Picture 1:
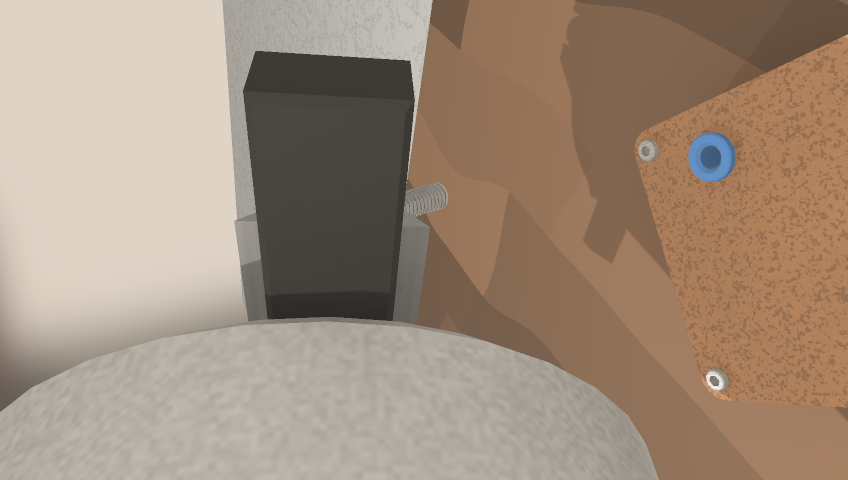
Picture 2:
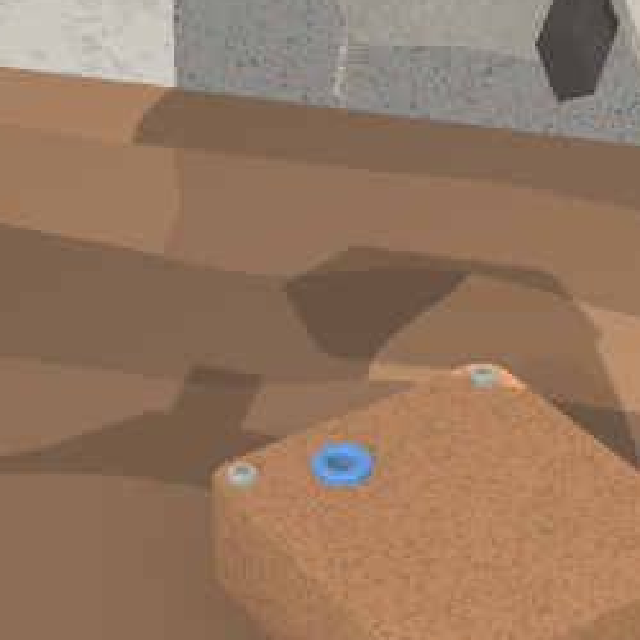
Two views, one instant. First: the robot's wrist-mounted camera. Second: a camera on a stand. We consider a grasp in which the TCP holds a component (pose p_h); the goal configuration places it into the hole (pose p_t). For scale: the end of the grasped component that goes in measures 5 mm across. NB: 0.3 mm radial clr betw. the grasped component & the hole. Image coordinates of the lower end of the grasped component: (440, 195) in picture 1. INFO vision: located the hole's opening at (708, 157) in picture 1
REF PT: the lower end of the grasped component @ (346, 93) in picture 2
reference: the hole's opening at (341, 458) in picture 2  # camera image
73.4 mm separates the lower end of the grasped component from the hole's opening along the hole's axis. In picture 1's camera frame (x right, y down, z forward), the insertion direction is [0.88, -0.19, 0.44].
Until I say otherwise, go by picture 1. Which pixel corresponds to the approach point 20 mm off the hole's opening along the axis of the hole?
(647, 170)
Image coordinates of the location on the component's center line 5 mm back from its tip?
(418, 201)
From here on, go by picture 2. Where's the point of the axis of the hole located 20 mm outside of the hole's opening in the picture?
(343, 370)
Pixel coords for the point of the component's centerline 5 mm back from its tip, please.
(352, 66)
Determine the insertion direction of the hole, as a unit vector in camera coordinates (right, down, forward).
[-0.01, 0.76, 0.65]
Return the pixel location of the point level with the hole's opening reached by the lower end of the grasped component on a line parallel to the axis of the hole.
(339, 448)
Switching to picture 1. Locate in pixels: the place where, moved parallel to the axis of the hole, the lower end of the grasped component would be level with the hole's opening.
(709, 144)
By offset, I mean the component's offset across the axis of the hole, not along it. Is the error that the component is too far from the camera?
No
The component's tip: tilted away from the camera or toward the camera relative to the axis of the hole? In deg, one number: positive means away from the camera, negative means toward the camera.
8
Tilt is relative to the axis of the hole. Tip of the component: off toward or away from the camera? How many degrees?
Away, 8°
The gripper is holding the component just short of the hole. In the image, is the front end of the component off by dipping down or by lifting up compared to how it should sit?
up
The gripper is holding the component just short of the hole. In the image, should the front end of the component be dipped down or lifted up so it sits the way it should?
down
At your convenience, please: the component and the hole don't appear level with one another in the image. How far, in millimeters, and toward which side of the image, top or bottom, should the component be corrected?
Toward the bottom, 3.0 mm
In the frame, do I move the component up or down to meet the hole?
down
